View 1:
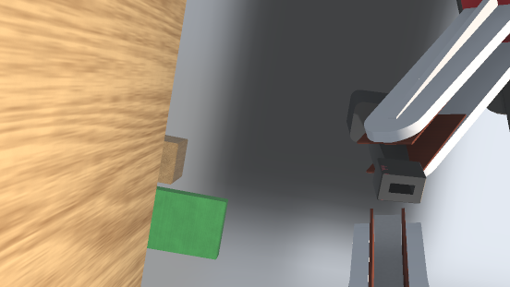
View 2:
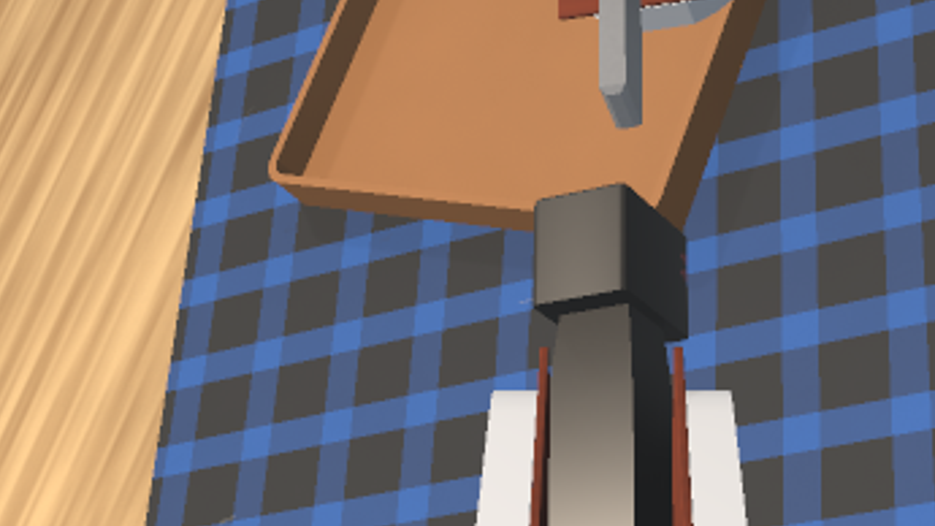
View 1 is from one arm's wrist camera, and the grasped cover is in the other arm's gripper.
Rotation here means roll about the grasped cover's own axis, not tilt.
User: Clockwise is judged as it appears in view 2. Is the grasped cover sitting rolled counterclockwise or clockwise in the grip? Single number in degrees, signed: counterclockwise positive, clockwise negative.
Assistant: 26
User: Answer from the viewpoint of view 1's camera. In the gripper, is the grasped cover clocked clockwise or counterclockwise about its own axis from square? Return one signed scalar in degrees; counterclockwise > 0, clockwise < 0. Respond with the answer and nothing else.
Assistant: -26
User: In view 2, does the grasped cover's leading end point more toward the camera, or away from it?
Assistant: Away
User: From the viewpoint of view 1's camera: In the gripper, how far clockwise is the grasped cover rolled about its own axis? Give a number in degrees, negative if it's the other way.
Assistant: 26
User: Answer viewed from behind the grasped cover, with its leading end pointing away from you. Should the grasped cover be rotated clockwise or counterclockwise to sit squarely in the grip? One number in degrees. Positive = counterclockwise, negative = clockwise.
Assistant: -26
